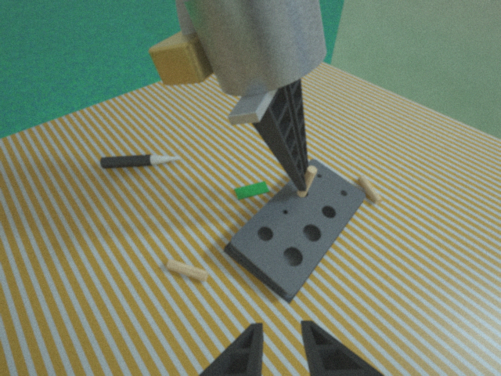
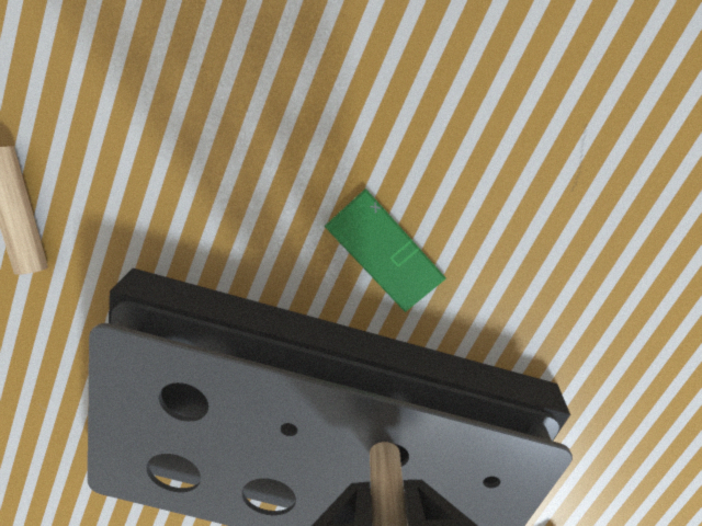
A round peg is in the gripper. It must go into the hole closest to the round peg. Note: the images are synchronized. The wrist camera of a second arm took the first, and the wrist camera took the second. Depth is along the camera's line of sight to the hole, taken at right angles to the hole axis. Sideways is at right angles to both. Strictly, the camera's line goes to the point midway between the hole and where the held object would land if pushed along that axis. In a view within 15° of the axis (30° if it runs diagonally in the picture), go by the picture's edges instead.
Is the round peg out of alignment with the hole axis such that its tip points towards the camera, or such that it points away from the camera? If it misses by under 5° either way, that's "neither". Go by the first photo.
neither

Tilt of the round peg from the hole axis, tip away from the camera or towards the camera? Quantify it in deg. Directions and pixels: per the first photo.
towards, 3°

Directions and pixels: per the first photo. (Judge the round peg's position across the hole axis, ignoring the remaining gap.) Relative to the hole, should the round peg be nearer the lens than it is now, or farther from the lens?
Farther

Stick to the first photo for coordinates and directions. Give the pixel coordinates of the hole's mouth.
[303, 192]

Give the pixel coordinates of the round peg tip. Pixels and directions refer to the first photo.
[301, 193]

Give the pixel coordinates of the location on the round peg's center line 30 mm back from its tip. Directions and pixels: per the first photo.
[311, 172]

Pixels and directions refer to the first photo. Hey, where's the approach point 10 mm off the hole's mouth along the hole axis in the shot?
[306, 186]

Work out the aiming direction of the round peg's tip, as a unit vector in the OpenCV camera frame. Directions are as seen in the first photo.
[-0.15, 0.61, 0.78]

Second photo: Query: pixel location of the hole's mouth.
[391, 456]

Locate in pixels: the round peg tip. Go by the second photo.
[384, 453]

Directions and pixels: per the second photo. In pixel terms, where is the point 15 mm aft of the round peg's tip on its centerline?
[388, 503]

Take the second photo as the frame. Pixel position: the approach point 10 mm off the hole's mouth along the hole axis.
[392, 488]

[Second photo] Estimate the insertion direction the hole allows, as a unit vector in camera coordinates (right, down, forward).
[0.08, -0.44, 0.90]

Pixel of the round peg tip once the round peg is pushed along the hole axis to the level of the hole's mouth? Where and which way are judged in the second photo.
[384, 452]

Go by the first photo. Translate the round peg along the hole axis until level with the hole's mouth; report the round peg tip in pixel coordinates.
[301, 193]

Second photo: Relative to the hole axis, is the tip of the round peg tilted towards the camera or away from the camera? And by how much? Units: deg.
away, 1°
